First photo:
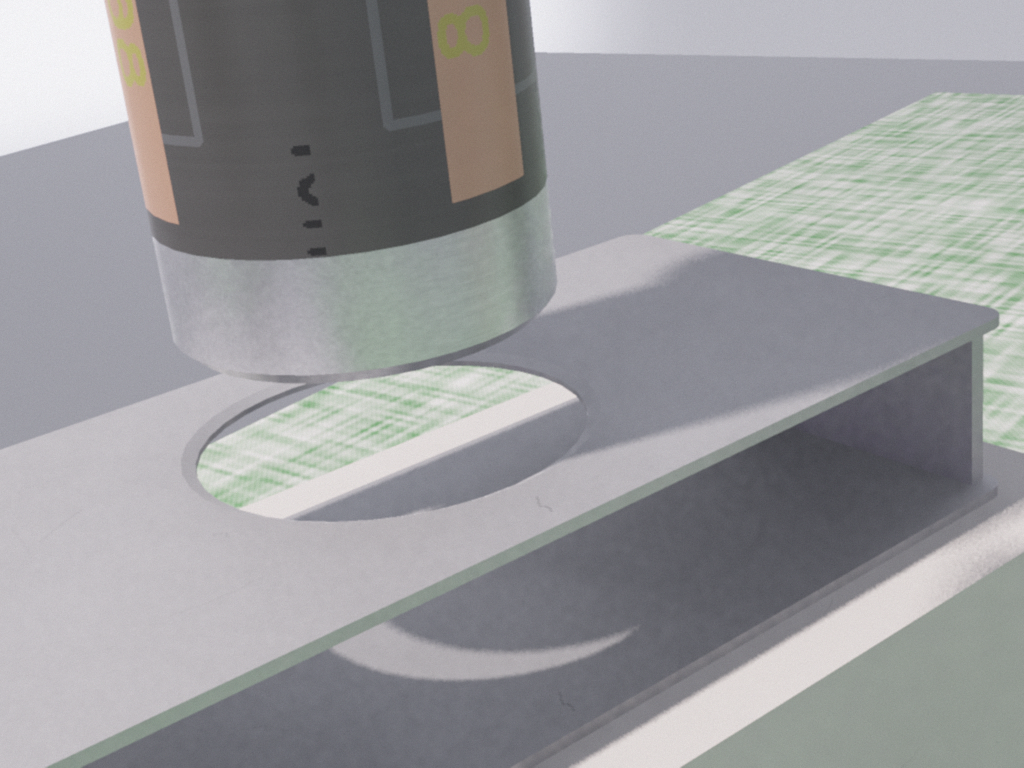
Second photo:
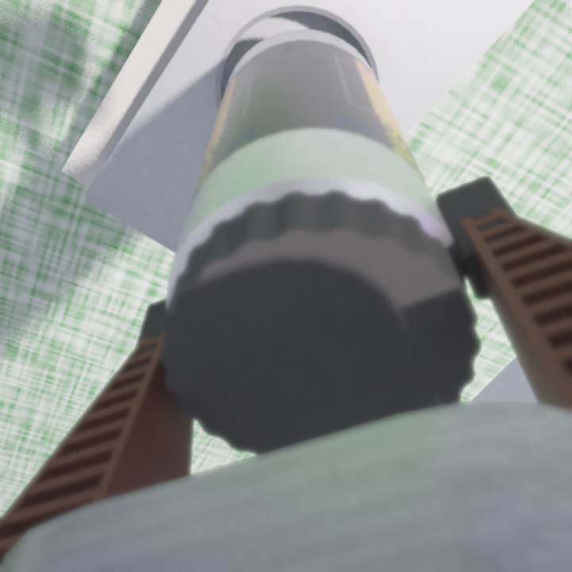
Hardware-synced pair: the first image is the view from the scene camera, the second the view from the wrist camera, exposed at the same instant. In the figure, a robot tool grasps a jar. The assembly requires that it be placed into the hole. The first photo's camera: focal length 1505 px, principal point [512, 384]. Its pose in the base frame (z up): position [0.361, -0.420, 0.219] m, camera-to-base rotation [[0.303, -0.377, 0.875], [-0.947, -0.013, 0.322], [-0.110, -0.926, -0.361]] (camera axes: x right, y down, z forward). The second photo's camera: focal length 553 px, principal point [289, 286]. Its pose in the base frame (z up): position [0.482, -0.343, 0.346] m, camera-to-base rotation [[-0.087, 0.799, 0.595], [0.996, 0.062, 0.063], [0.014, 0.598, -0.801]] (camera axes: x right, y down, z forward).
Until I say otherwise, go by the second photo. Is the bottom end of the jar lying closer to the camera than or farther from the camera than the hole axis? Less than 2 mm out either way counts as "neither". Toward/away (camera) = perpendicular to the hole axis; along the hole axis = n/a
neither

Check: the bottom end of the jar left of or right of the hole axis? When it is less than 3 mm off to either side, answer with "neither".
neither

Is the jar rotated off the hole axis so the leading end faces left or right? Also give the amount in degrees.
0°

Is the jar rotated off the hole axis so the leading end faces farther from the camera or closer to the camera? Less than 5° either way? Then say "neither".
neither

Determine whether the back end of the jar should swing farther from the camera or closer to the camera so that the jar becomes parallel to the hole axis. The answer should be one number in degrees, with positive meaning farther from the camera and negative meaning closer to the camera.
1

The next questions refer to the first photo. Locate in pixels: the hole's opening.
[391, 426]

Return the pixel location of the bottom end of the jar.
[367, 313]

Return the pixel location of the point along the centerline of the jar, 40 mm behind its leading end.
[325, 35]

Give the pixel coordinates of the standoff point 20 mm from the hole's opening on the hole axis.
[372, 298]

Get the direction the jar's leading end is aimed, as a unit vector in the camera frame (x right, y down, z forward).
[0.10, 0.92, 0.38]

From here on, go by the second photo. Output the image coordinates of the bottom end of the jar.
[301, 112]

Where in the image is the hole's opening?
[297, 95]

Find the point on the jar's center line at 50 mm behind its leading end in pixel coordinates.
[306, 170]

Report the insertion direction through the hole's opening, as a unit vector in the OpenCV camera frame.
[-0.01, -0.60, 0.80]

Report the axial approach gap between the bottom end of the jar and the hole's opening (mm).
17.7 mm

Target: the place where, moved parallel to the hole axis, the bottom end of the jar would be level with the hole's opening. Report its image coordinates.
[300, 96]

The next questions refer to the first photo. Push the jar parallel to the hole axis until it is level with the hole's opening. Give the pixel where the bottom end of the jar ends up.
[384, 425]
